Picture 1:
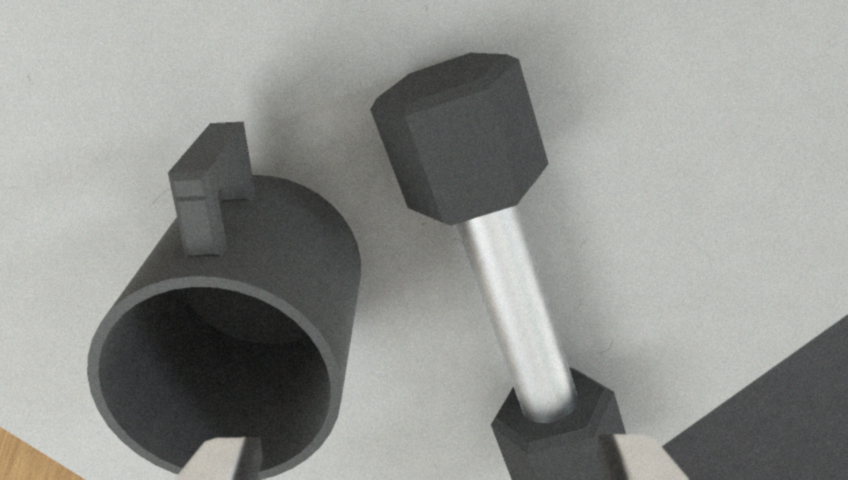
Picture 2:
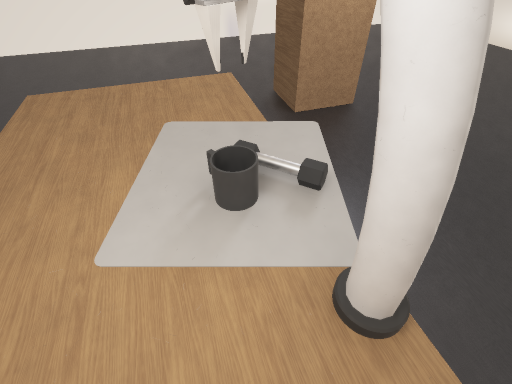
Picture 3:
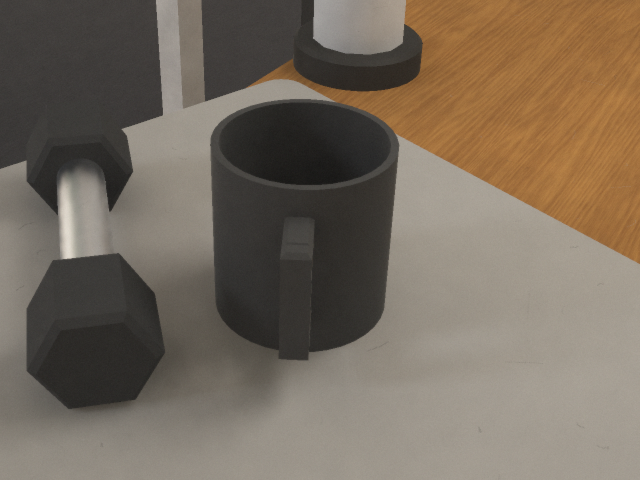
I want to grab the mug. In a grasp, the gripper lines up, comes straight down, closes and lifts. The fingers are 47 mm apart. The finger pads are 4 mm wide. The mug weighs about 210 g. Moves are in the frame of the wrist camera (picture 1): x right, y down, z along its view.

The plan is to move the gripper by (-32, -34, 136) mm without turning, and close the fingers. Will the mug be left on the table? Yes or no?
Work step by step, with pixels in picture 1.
Open fingertips: (252, 225) and (399, 224)
Their height above the table: 59 mm
Way in: a finger hits the mug at (221, 246).
Answer: Yes

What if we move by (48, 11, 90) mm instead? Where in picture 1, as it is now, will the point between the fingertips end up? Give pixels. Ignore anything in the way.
(611, 395)

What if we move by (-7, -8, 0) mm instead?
(379, 385)

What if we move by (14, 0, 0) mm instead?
(527, 445)

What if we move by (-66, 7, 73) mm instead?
(148, 392)

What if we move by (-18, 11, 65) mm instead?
(346, 416)

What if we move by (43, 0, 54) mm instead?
(629, 376)
